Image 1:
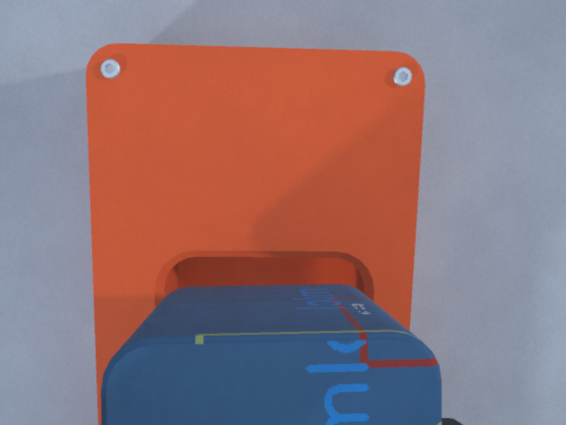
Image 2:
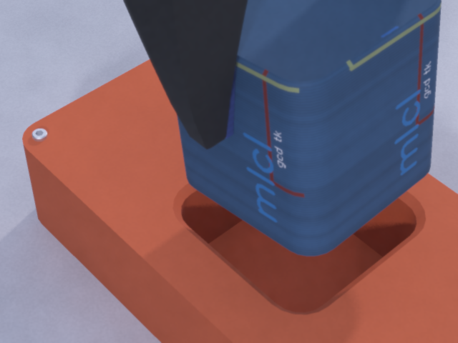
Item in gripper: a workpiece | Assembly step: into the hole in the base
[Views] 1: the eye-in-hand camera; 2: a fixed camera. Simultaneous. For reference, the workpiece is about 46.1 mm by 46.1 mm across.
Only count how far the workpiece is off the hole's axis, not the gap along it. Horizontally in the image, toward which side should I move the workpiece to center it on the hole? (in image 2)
The left.

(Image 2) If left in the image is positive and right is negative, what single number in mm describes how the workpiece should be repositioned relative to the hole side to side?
+1.0 mm

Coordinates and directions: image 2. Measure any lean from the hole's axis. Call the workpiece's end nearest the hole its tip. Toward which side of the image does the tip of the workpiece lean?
Right

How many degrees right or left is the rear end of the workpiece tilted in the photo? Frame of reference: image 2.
7° left.

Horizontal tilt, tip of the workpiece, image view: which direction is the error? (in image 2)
Right

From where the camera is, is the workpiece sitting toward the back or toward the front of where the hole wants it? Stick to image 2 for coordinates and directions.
front

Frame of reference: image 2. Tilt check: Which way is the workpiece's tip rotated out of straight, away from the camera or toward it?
The tip is rotated 6° toward the camera.

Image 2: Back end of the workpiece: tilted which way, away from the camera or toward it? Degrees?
Away from the camera, 6°
